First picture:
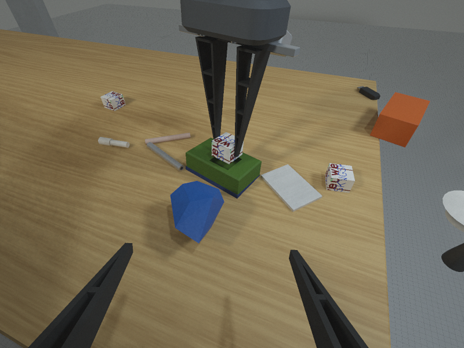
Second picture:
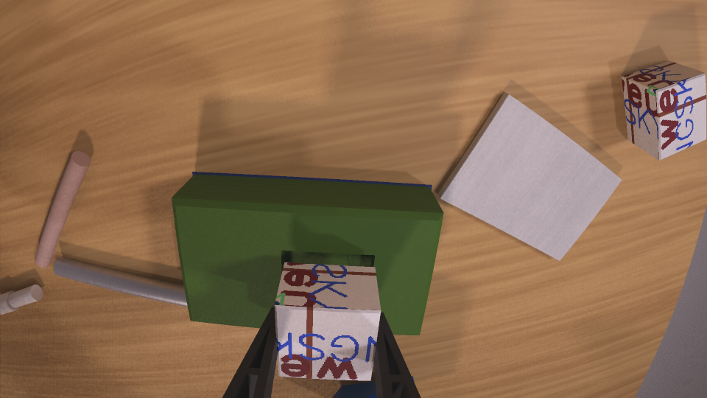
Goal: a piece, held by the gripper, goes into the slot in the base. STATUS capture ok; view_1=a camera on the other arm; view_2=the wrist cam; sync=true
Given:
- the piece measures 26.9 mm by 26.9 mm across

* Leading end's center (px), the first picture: (227, 155)
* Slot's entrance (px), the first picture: (225, 159)
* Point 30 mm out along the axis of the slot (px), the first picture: (226, 139)
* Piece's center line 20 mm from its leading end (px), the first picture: (227, 141)
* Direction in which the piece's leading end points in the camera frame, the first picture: [-0.05, 0.77, 0.64]
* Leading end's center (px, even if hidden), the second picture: (328, 300)
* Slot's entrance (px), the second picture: (326, 291)
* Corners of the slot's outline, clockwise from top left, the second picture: (281, 250), (375, 255), (366, 326), (283, 322)
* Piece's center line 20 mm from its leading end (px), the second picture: (326, 343)
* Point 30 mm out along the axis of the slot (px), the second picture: (322, 355)
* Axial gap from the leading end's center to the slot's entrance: 7 mm
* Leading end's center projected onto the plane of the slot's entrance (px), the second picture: (328, 288)
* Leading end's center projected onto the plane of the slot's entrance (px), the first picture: (226, 159)

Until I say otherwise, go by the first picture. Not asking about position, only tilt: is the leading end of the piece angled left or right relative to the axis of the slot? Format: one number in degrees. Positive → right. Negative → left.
0

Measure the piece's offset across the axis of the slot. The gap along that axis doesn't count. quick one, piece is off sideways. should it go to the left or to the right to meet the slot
to the left

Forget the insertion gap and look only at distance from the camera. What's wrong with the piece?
Too far from the camera.

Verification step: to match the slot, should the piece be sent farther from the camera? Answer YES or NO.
NO
